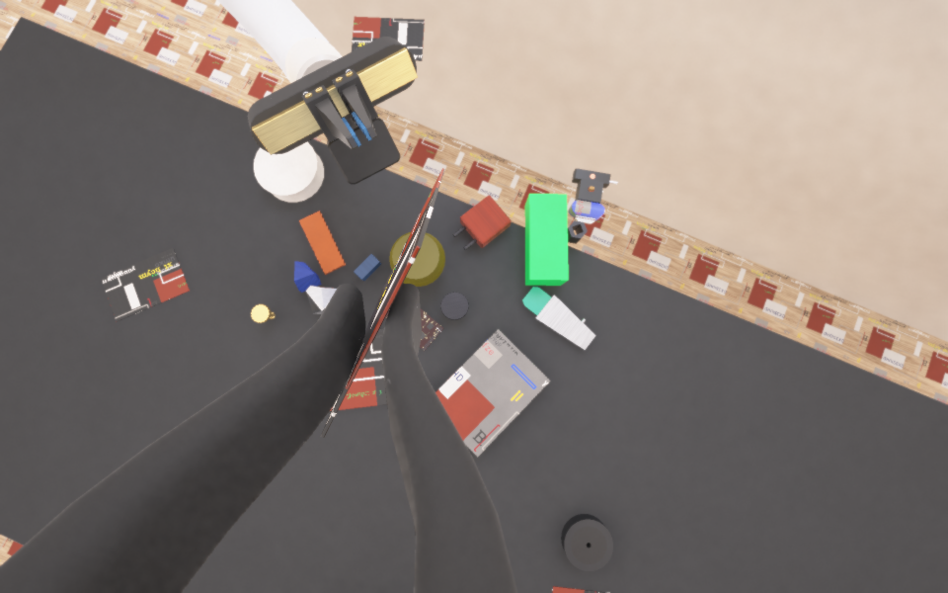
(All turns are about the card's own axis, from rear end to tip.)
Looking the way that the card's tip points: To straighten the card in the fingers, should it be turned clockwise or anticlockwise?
anticlockwise

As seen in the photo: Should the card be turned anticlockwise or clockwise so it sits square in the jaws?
anticlockwise

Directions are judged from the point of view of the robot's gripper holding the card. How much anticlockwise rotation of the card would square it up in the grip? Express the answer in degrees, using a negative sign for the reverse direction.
28
